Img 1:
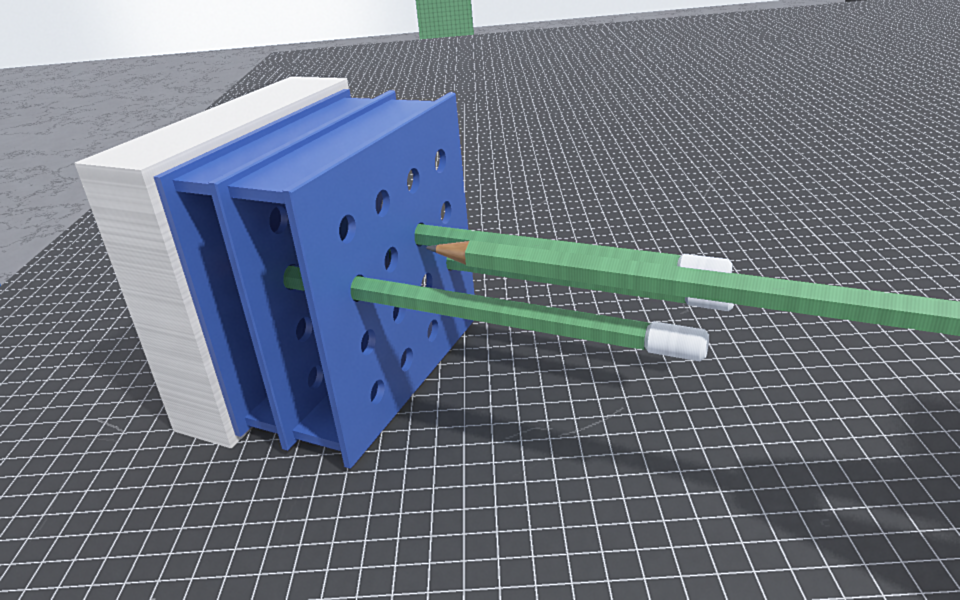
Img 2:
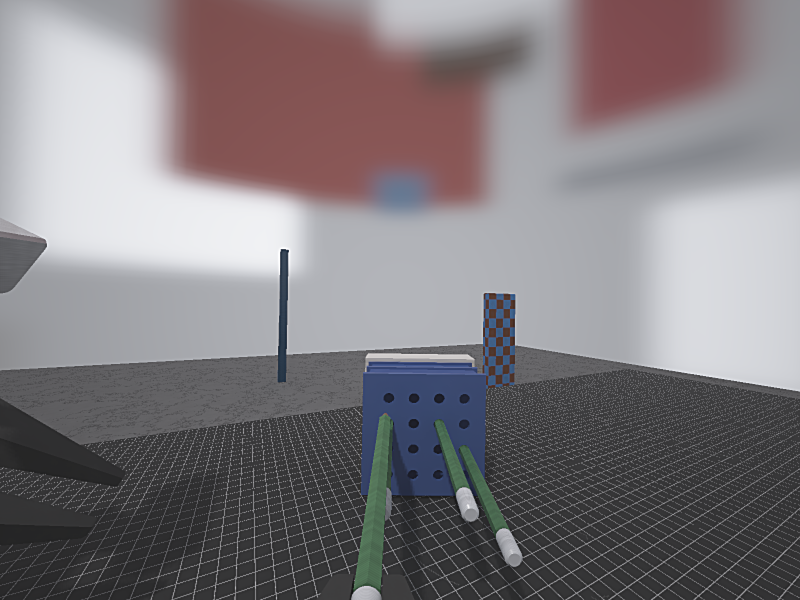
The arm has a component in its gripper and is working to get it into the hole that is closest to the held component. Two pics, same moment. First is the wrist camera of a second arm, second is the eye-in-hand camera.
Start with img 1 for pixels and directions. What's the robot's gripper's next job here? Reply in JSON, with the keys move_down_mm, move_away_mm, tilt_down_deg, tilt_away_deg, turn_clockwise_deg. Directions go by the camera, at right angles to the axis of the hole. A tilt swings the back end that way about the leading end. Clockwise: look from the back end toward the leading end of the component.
{"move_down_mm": -2.1, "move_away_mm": 0.3, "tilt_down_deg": 0, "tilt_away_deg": 0, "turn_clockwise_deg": 0}
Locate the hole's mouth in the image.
[347, 229]
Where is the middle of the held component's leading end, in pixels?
[427, 247]
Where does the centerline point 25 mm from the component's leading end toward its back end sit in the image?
[522, 260]
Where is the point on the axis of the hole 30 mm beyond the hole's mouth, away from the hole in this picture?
[450, 242]
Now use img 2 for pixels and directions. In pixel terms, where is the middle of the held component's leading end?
[385, 413]
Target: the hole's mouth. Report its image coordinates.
[388, 398]
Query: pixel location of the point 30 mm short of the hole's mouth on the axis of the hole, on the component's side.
[387, 413]
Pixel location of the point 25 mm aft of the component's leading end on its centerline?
[384, 429]
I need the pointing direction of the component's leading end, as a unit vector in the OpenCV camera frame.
[-0.01, 0.01, 1.00]
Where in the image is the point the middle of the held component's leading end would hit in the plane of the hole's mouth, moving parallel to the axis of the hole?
[386, 400]
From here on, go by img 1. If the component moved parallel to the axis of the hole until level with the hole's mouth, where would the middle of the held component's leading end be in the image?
[345, 236]
